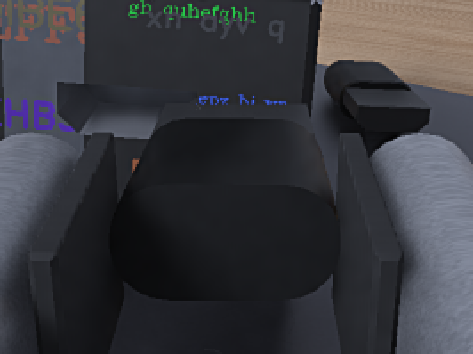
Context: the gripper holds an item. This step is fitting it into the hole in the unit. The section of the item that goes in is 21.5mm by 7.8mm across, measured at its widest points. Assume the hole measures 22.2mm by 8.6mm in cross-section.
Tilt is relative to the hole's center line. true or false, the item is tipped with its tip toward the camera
false

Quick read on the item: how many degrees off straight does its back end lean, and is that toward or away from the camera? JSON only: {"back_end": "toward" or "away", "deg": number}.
{"back_end": "toward", "deg": 3}

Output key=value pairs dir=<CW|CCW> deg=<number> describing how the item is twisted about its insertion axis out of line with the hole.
dir=CCW deg=4

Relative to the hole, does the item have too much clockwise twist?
No.

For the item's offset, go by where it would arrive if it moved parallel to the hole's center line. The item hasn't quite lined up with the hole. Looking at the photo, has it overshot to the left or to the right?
It has overshot to the right.
